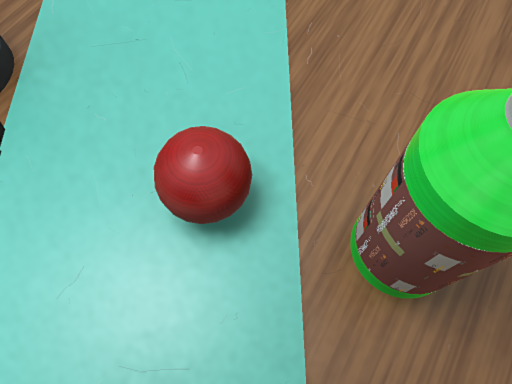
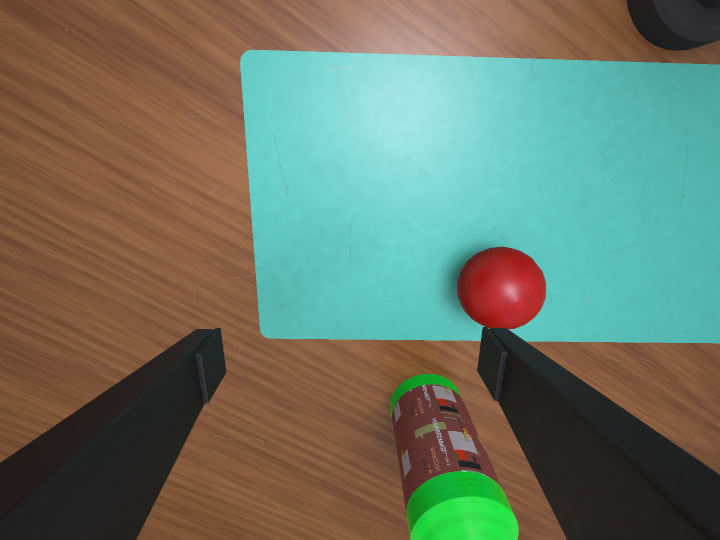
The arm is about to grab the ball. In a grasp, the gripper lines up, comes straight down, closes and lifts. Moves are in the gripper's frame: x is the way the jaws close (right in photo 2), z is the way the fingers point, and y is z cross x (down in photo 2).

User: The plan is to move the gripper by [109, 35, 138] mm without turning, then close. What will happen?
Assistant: It's held firmly, and lifts cleanly.

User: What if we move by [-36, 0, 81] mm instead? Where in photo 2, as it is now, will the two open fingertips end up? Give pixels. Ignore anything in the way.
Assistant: [209, 268] and [358, 268]

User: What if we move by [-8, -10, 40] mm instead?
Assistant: [236, 276] and [428, 276]

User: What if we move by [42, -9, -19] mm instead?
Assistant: [366, 357] and [676, 355]

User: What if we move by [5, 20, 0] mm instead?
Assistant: [247, 404] and [488, 402]

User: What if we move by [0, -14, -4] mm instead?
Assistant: [213, 313] and [489, 312]

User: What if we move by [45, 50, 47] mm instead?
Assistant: [364, 389] and [525, 387]
